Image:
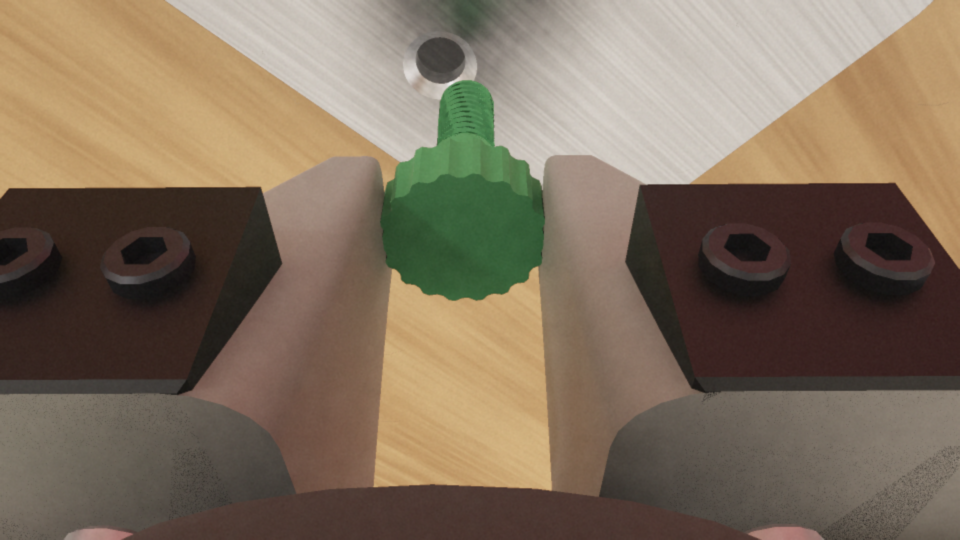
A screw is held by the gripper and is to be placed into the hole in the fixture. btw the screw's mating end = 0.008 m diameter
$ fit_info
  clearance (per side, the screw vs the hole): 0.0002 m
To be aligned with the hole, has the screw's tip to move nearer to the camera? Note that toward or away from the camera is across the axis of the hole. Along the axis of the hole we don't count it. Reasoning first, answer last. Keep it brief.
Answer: Tip at (466, 103), hole at (440, 66)
Gap along the axis ≈ 15.4 mm
Pushed straight in, it lands at (467, 54)
Its miss has a component of 14.2 px nearer to the camera
Scale that way ≈ 5.71 px/mm
Offset = 14.2 / 5.71 = 2.5 mm
So: No

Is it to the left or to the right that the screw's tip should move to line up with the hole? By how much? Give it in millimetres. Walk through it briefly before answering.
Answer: Tip at (466, 103), hole at (440, 66)
Gap along the axis ≈ 15.4 mm
Pushed straight in, it lands at (467, 54)
Its miss has a component of 27.2 px to the right
Scale that way ≈ 6.14 px/mm
Offset = 27.2 / 6.14 = 4.4 mm
So: Left, 4.4 mm

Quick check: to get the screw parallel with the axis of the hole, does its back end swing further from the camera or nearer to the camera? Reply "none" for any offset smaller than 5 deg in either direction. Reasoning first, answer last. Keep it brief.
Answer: If it were straight, the screw would be seen about 30° from end-on
It's seen about 30° from end-on
Its back end leans 30 - 30 = 0°
So: none
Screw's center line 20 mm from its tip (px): (464, 185)
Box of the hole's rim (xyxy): [414, 42, 465, 89]
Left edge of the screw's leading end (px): (440, 101)
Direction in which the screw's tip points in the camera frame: [0.00, -0.68, 0.73]
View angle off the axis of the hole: 27 deg
